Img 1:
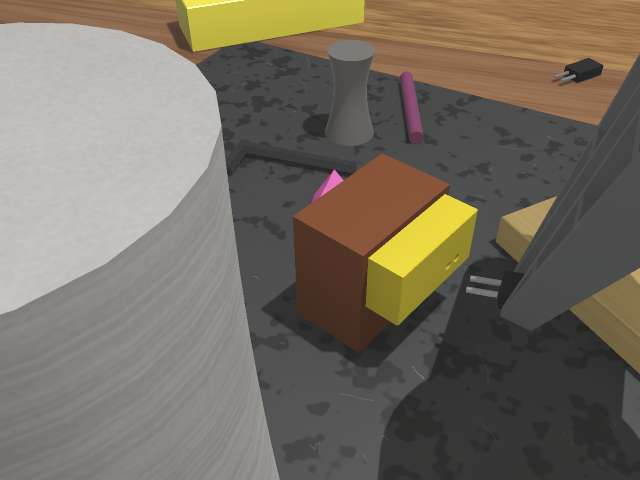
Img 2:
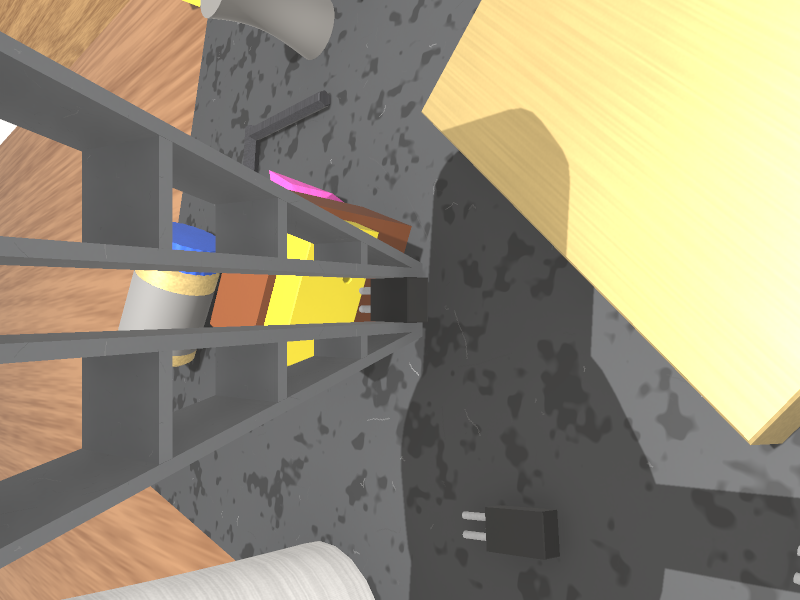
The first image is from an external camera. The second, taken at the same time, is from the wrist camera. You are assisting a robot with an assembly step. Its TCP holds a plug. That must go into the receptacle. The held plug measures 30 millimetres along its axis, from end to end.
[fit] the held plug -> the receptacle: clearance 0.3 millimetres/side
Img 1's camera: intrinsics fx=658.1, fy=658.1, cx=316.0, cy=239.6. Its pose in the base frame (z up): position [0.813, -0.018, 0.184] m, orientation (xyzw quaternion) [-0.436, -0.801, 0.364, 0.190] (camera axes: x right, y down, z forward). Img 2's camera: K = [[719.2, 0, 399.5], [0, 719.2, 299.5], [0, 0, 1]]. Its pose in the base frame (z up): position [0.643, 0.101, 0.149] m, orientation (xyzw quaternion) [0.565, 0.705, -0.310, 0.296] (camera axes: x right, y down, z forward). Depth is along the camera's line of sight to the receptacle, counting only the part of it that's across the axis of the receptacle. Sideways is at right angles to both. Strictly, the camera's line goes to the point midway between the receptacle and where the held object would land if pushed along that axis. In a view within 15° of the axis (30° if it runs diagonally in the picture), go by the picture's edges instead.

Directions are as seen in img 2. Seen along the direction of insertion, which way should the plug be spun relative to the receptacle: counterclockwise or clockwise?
It should be spun clockwise.
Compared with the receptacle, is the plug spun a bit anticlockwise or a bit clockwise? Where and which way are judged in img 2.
anticlockwise
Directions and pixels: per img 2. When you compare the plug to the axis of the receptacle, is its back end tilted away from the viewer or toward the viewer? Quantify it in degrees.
14.1° toward
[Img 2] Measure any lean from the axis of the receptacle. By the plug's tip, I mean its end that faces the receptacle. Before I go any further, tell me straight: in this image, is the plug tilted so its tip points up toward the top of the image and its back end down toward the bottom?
No
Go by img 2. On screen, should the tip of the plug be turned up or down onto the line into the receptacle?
up
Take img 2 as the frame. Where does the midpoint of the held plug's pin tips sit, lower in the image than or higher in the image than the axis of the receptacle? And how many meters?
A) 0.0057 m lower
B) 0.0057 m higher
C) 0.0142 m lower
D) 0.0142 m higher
A
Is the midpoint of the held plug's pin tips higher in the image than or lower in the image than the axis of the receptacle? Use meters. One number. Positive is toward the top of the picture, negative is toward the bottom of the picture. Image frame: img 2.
-0.0057
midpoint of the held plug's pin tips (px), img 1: (468, 283)
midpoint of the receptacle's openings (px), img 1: (452, 261)
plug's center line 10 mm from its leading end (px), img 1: (499, 289)
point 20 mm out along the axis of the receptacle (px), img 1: (504, 289)
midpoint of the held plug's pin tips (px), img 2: (362, 300)
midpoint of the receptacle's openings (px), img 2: (349, 270)
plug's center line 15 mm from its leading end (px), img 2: (388, 300)
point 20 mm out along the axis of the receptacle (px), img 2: (388, 290)
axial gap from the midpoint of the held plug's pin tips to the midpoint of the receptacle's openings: 0.0101 m
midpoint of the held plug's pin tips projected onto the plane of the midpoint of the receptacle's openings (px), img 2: (343, 289)
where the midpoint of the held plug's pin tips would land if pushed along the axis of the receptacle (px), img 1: (443, 269)
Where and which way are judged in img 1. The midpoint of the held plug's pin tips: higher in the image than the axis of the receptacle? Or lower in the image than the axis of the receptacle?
lower
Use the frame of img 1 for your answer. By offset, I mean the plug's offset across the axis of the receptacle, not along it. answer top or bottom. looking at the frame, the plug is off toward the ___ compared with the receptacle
bottom
